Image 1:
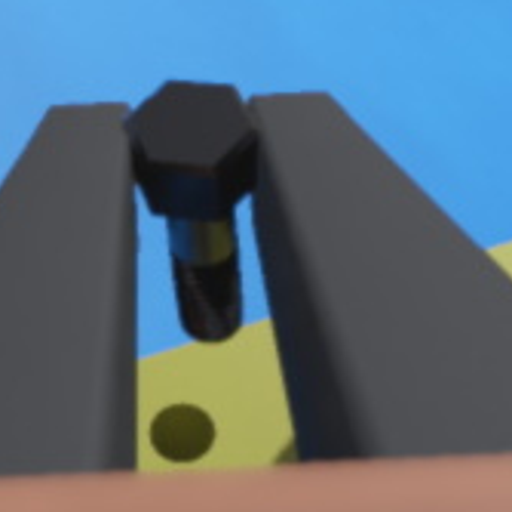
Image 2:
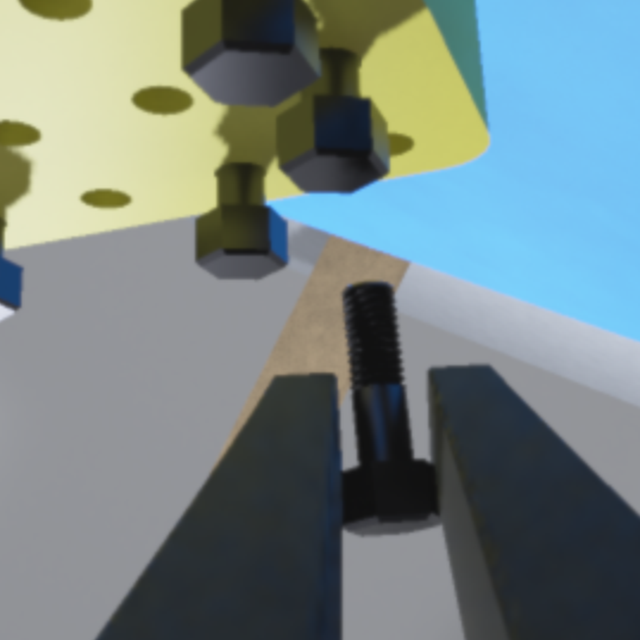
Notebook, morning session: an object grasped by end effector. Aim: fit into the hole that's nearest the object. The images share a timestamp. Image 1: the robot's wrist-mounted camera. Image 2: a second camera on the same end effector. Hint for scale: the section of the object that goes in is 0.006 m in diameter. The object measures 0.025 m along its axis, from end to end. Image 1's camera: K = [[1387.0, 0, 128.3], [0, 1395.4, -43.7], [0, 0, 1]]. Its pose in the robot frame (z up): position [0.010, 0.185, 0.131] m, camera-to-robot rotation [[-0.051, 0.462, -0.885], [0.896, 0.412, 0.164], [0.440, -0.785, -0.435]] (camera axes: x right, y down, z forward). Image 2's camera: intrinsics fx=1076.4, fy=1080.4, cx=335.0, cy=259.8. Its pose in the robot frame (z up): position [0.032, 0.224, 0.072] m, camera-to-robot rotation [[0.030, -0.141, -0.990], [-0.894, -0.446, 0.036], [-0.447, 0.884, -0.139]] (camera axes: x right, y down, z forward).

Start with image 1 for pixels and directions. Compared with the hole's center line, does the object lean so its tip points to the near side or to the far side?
Far side
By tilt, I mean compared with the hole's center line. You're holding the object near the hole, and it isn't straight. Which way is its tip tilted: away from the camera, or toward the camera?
away
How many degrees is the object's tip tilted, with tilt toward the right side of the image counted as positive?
3°
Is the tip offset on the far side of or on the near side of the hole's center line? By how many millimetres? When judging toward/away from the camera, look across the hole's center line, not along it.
1 mm to the far side
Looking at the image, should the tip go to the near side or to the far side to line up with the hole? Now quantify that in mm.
1 mm to the near side
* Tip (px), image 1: (211, 316)
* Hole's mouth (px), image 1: (182, 432)
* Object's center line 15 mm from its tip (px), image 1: (199, 208)
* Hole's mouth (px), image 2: (386, 145)
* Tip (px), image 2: (367, 289)
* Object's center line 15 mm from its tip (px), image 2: (382, 425)
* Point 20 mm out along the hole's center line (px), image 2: (398, 315)
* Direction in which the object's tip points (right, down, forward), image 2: [-0.09, -0.92, 0.37]
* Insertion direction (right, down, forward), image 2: [-0.04, -0.94, 0.34]
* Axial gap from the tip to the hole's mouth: 17 mm
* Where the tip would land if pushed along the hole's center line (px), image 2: (359, 149)
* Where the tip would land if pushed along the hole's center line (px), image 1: (214, 424)
